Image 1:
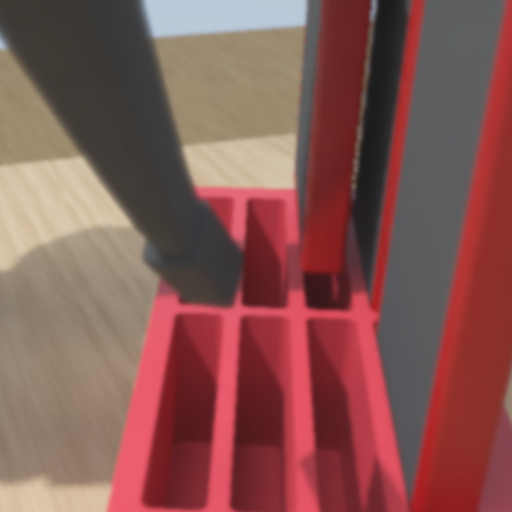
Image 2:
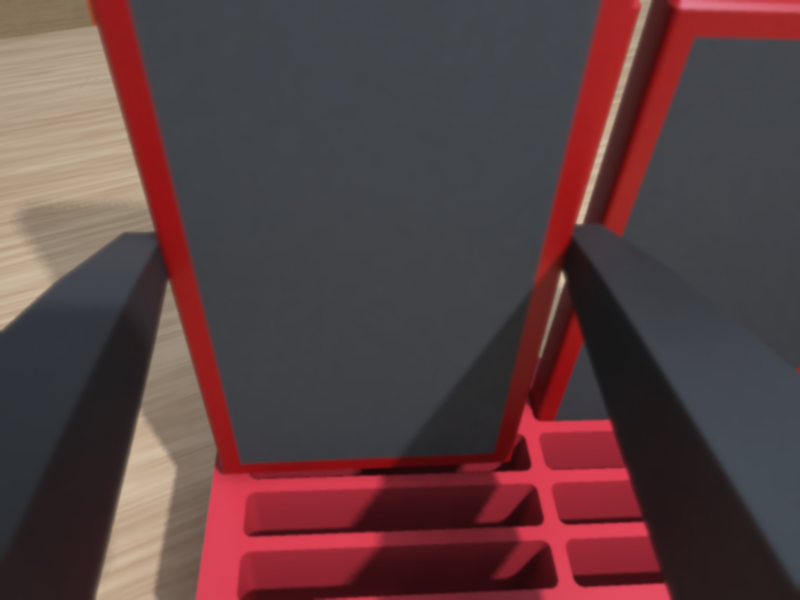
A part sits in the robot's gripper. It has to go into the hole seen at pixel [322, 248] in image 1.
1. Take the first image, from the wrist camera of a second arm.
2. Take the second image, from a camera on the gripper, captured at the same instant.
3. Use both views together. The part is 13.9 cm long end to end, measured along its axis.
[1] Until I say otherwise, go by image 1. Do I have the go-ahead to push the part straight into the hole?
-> No. Move the part 2.4 mm to the right and 5.7 mm nearer to the camera. Then push it straight in.

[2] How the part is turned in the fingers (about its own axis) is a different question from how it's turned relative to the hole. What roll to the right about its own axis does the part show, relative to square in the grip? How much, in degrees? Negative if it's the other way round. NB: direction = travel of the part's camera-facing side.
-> 0
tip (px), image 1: [315, 221]
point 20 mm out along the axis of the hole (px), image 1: [330, 168]
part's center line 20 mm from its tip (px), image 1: [322, 140]
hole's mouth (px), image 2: [391, 455]
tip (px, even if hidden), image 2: [368, 452]
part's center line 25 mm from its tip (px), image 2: [368, 386]
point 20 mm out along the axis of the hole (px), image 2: [396, 405]
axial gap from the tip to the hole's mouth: 4.6 mm
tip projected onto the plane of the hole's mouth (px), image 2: [367, 463]
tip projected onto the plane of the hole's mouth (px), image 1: [313, 238]

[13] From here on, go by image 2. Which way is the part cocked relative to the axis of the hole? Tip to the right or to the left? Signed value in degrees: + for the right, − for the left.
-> 1

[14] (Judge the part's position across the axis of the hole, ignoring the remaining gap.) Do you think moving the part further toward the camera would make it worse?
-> Yes
